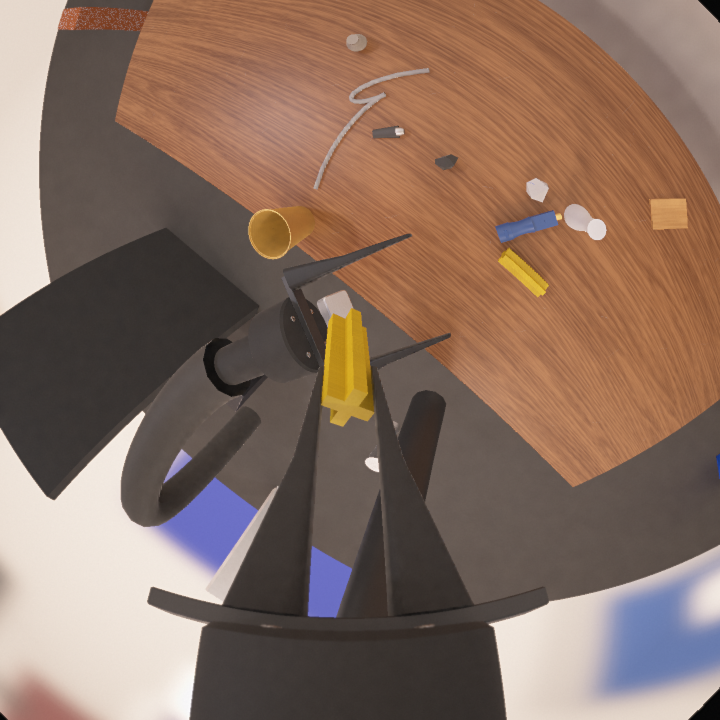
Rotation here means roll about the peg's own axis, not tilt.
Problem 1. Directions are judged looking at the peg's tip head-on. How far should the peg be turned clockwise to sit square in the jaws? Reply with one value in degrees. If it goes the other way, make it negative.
+27

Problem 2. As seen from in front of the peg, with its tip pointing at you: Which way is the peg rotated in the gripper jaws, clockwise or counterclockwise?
counterclockwise
